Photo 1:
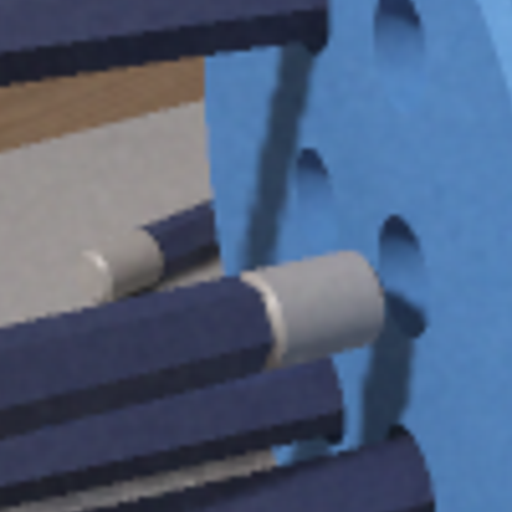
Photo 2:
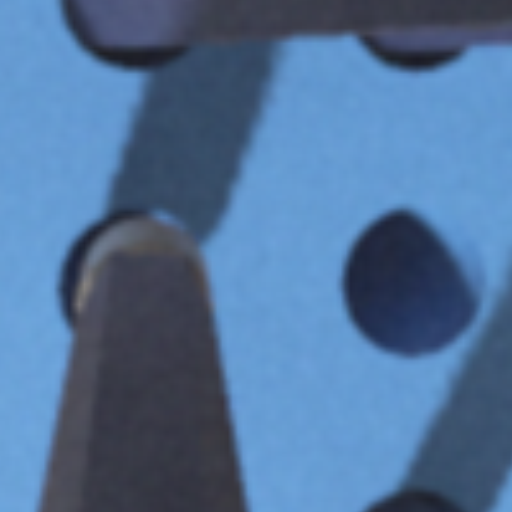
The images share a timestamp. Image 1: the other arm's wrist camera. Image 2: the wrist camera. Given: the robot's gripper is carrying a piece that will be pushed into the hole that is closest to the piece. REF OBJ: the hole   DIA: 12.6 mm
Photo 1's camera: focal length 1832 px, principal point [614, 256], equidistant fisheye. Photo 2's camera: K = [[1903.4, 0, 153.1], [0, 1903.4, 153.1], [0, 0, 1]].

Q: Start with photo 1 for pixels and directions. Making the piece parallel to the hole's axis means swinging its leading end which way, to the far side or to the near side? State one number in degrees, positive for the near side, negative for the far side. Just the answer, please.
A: 12
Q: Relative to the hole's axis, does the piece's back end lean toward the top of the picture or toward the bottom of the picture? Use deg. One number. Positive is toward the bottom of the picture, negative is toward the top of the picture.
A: 2
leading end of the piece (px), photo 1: [363, 296]
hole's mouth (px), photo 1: [403, 276]
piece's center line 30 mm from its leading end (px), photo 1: [96, 360]
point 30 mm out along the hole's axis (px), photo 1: [116, 333]
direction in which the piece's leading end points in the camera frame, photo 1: [0.73, -0.18, 0.66]
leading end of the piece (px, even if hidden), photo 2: [146, 277]
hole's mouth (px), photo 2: [135, 287]
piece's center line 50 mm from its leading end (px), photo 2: [144, 446]
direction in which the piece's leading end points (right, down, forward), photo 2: [0.00, -0.11, 0.99]
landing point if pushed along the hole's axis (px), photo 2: [134, 271]
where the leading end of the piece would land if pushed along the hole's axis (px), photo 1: [404, 288]
